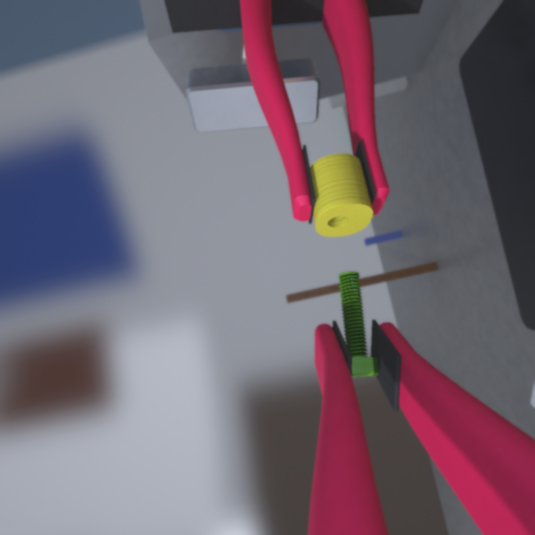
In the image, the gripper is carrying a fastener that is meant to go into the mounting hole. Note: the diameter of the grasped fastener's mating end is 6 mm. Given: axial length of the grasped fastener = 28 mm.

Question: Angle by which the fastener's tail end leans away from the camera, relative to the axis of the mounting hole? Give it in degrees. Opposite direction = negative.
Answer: +5
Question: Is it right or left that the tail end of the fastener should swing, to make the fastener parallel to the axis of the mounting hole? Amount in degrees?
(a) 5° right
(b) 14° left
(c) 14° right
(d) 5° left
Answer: a
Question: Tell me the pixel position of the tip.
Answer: (348, 274)
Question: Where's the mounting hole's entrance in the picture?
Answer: (338, 221)
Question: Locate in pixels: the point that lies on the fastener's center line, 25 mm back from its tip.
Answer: (358, 365)
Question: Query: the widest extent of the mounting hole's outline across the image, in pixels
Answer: 21 px
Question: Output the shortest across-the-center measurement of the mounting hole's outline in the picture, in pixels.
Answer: 10 px
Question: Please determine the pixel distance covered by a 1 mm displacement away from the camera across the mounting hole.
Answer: 1.6
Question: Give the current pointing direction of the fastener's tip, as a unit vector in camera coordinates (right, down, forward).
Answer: [-0.03, -0.95, 0.32]
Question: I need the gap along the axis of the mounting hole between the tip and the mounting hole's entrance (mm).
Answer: 17.3 mm
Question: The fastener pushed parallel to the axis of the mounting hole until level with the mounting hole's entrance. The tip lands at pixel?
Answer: (338, 221)
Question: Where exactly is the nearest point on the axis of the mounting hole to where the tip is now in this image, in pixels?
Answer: (348, 274)
